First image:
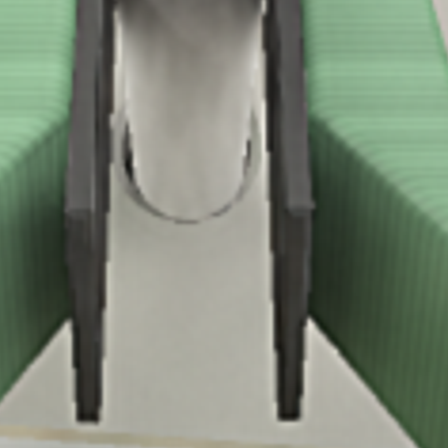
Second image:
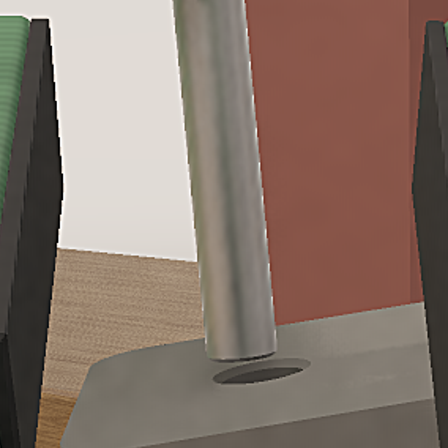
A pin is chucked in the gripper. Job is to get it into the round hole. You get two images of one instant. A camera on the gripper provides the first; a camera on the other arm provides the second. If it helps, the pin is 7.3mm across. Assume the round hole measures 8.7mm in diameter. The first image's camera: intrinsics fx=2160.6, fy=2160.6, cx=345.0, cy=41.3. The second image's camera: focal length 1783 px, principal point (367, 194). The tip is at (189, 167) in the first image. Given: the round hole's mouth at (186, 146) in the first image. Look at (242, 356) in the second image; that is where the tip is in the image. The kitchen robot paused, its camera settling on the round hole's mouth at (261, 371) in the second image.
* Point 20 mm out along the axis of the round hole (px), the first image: (199, 89)
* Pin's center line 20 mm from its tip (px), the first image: (189, 89)
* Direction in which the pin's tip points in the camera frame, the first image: [-0.07, 0.28, 0.96]
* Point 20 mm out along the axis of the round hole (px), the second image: (230, 180)
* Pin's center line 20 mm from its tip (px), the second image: (224, 163)
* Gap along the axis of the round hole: 1.8 mm
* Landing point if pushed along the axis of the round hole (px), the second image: (245, 374)
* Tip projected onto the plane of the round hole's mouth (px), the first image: (188, 171)
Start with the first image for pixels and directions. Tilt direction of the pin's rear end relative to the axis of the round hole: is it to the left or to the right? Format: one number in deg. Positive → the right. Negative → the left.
-2.3
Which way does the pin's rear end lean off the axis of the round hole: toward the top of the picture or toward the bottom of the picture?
Up
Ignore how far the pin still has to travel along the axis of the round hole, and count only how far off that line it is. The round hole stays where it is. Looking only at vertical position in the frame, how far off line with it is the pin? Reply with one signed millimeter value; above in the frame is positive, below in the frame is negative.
-1.7 mm
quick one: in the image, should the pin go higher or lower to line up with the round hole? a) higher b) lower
a
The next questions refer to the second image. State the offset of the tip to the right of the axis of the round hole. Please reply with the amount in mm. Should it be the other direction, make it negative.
-1.7
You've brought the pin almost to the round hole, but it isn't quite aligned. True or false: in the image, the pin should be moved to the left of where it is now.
False
